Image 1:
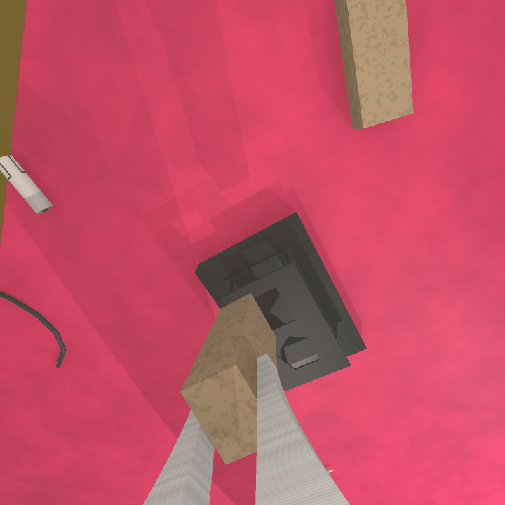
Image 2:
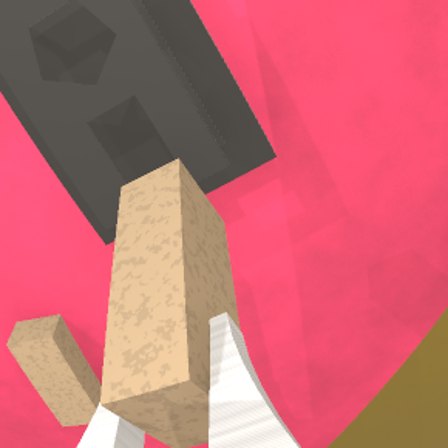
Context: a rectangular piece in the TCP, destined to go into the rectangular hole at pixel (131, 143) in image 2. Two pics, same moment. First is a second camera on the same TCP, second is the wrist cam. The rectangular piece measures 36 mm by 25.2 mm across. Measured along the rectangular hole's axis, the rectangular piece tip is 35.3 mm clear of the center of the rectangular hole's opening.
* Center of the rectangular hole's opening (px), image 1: (272, 310)
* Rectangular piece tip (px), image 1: (247, 322)
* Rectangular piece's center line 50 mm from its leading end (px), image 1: (240, 361)
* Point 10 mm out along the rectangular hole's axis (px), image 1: (273, 317)
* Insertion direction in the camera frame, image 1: [0.02, -0.37, 0.93]
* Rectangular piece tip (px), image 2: (174, 205)
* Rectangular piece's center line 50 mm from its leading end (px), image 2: (177, 306)
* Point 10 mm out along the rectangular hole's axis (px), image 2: (129, 150)
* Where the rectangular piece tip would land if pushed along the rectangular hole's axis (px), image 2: (176, 170)
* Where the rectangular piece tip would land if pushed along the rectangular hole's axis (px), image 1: (249, 296)
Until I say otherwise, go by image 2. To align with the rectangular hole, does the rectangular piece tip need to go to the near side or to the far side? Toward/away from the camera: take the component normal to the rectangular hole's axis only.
Near side
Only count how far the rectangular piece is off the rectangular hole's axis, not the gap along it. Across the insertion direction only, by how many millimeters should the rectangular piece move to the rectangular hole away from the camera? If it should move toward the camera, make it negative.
-9 mm
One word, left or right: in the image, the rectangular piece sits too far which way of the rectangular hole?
right
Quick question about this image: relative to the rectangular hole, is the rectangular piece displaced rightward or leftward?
It's displaced rightward.
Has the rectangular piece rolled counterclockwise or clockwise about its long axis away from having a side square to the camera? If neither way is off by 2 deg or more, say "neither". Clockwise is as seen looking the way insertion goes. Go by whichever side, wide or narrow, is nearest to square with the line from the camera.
Counterclockwise
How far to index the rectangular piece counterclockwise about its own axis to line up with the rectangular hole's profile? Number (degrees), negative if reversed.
0
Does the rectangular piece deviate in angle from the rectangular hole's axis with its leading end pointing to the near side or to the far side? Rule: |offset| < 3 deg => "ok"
Near side
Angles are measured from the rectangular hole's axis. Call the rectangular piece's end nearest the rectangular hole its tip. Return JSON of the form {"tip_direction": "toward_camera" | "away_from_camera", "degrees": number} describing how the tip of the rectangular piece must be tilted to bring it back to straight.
{"tip_direction": "away_from_camera", "degrees": 12}
